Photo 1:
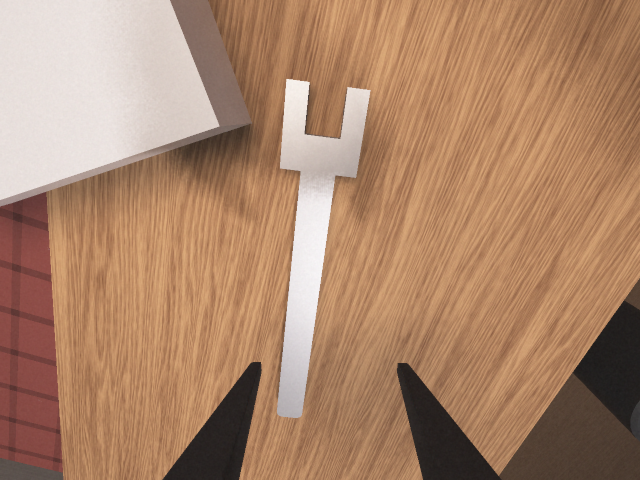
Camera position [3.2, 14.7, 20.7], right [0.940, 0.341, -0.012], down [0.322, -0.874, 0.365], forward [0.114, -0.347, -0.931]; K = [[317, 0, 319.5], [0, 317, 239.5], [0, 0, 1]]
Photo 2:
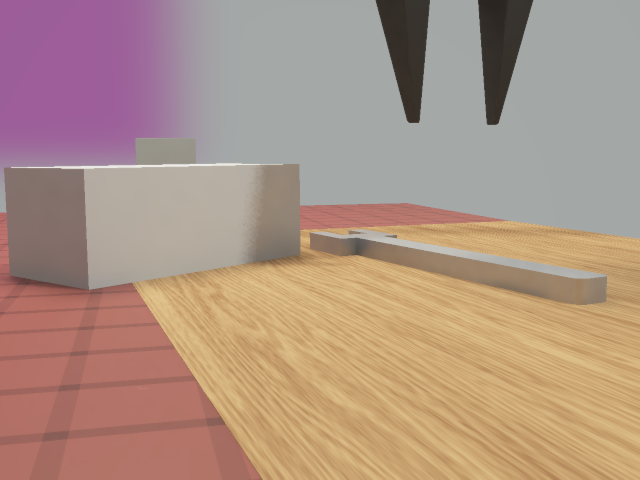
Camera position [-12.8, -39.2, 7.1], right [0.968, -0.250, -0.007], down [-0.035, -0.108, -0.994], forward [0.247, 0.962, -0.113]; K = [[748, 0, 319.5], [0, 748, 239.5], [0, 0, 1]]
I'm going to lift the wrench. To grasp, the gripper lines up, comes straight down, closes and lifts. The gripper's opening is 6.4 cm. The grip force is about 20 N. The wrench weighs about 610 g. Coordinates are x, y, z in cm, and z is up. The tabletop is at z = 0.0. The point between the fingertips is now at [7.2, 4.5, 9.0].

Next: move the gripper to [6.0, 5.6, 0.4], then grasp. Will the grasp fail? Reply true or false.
false

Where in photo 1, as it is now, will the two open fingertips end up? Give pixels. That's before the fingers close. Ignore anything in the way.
[271, 260] and [362, 260]

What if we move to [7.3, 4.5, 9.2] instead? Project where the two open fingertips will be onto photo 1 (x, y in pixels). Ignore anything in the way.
[263, 370] and [401, 371]

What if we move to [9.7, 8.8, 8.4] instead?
[343, 300] and [486, 301]

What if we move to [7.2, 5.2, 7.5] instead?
[271, 334] and [398, 334]

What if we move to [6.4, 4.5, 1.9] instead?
[269, 286] and [364, 286]

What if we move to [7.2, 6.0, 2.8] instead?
[286, 277] and [386, 277]

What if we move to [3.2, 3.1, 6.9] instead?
[190, 336] and [310, 336]

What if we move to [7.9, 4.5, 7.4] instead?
[280, 347] and [402, 347]

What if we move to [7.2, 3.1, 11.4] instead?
[242, 432] and [396, 433]
